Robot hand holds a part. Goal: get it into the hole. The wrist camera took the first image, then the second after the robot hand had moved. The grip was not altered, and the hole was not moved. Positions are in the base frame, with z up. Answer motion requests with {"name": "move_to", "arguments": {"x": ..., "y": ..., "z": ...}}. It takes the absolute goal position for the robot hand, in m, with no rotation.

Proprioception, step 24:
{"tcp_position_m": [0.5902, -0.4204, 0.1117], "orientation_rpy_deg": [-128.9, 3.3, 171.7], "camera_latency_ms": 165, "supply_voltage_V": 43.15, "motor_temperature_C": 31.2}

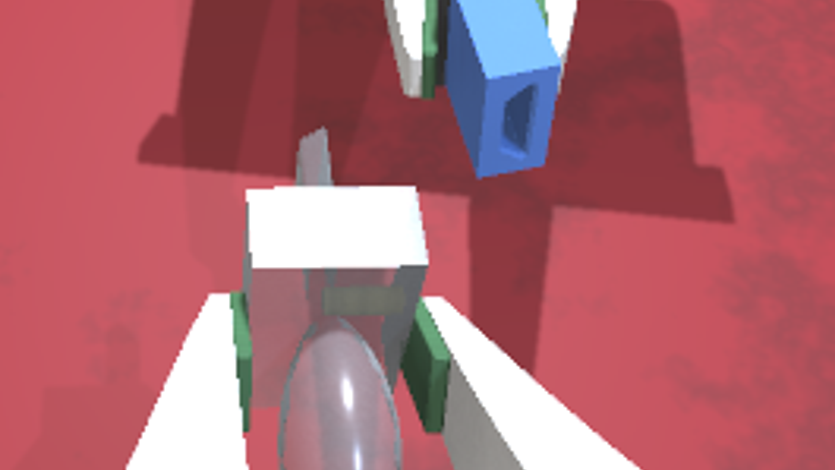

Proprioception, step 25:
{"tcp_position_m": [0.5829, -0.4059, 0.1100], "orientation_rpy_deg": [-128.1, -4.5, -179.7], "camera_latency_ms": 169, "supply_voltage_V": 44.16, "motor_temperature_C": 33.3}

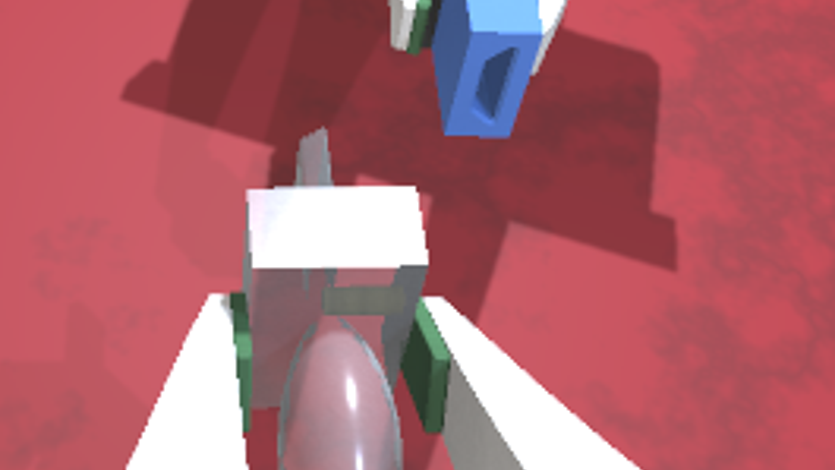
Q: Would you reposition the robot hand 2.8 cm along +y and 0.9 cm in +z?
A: {"name": "move_to", "arguments": {"x": 0.5829, "y": -0.3779, "z": 0.1190}}
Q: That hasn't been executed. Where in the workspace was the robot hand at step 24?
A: [0.5902, -0.4204, 0.1117]
